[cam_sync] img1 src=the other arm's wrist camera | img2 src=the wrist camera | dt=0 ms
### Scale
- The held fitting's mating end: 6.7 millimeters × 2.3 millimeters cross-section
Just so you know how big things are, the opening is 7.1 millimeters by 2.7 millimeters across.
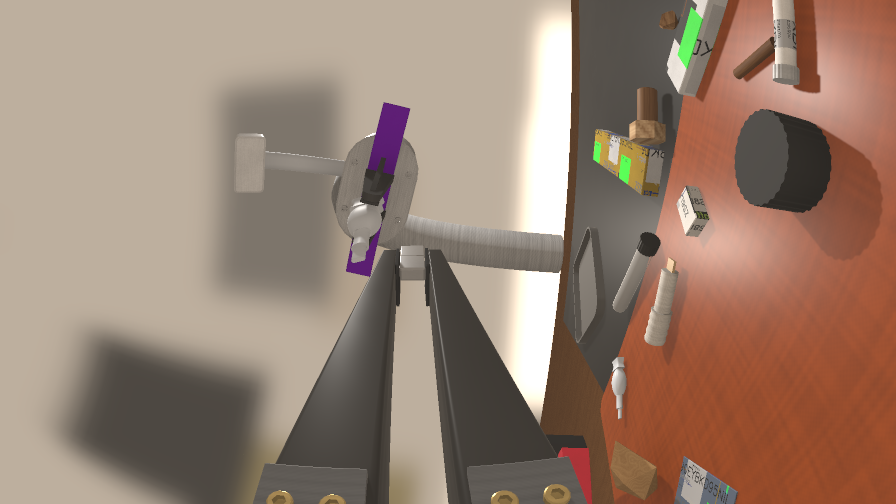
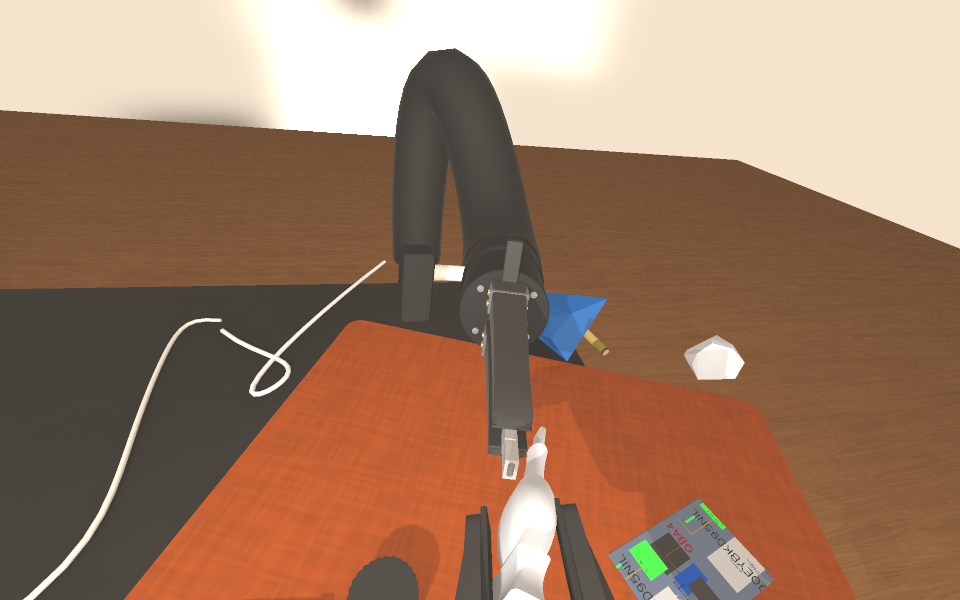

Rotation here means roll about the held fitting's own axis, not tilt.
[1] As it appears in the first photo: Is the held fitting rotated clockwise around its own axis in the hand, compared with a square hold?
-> No
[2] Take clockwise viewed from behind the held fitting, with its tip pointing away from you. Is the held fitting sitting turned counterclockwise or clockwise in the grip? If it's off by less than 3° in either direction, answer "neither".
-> Clockwise
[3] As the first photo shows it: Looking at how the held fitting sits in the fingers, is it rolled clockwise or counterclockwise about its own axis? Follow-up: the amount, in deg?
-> 30° counterclockwise
